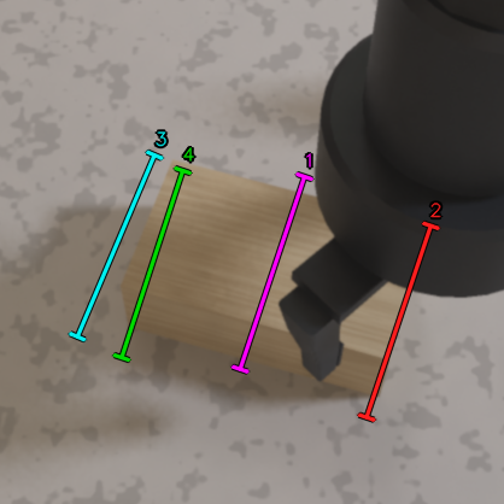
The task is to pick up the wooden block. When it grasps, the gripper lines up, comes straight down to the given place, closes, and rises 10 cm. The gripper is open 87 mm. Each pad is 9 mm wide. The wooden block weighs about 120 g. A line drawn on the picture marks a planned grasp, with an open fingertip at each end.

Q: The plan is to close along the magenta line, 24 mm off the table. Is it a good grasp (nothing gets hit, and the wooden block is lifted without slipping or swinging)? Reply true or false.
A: true
